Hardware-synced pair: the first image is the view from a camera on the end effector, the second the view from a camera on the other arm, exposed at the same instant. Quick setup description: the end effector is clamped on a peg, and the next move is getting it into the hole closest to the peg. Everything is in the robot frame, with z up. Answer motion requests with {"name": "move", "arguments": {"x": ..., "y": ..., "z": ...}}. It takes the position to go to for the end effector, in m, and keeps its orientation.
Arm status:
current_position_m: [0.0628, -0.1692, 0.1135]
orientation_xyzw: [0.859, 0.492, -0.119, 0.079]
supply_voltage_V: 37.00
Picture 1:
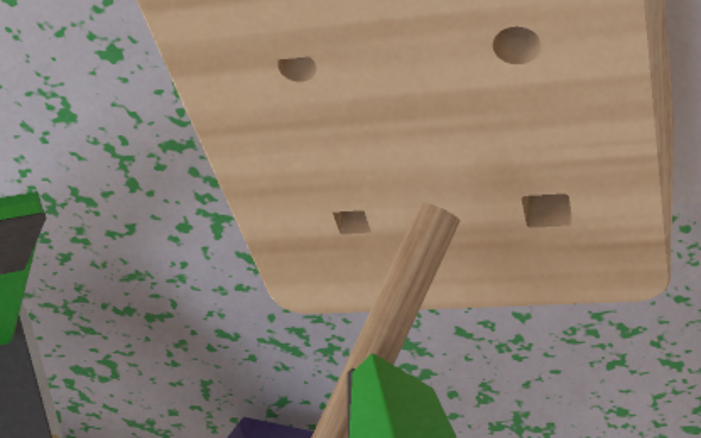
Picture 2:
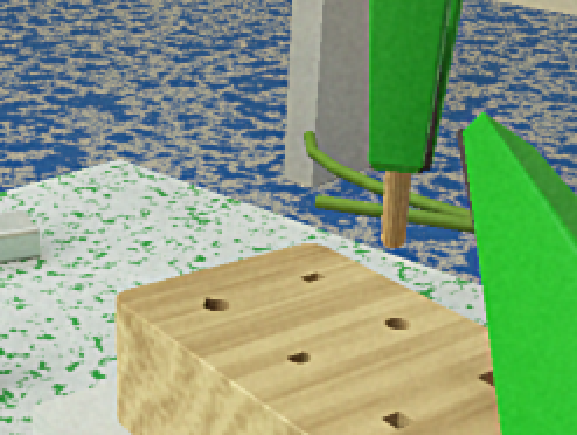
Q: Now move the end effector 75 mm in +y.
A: {"name": "move", "arguments": {"x": 0.0628, "y": -0.0942, "z": 0.1135}}

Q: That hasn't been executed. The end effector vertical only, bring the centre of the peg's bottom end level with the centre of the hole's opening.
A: {"name": "move", "arguments": {"x": 0.0628, "y": -0.1692, "z": 0.0916}}

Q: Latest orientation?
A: [0.859, 0.492, -0.119, 0.079]
